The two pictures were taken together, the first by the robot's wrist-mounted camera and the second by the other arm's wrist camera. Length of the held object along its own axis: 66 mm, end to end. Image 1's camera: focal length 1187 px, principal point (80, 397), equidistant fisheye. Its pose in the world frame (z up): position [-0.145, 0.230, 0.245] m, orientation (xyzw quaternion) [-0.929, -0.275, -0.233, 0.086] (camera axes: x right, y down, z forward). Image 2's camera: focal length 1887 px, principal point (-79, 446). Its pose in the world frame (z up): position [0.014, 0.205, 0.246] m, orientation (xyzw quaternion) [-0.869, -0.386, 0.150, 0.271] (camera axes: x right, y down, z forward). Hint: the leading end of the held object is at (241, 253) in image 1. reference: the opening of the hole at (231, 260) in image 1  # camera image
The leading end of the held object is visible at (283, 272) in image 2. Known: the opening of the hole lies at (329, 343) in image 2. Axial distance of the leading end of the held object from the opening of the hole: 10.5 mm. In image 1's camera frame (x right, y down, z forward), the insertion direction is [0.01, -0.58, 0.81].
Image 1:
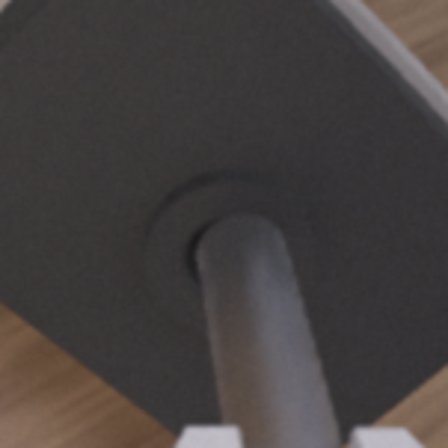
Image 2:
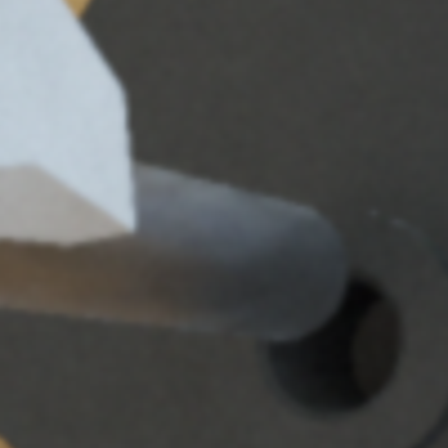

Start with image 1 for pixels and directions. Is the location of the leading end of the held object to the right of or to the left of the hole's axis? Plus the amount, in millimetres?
right, 1.9 mm

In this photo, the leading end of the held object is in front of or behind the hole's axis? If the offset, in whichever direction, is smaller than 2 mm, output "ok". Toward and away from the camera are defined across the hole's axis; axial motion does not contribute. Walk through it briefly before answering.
Image 1: tip at (241, 253), hole at (231, 260)
Image 2: tip at (283, 272), hole at (329, 343)
Let g be the gap along the axis, d the offset away from image 1's camera, and s the offset to the right in image 1
s ≈ 1.9 mm
In image 1 it looks -0.7 mm out along the axis: 0.49 g + 0.87 d - 0.01 s = -0.7
In image 2 it looks 5.6 mm out along the axis: 0.4 g - 0.45 d - 0.8 s = 5.6
Solving: g = 10.4 mm, d = -6.6 mm
Answer: in front
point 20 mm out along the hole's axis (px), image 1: (244, 322)
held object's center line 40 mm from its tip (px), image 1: (273, 399)
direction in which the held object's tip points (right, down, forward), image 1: [0.01, -0.58, 0.81]
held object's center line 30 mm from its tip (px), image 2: (147, 246)
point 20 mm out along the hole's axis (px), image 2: (249, 333)
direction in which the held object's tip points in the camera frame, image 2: [0.58, 0.00, 0.82]
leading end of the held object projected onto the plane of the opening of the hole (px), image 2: (324, 280)
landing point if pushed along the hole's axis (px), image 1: (234, 223)
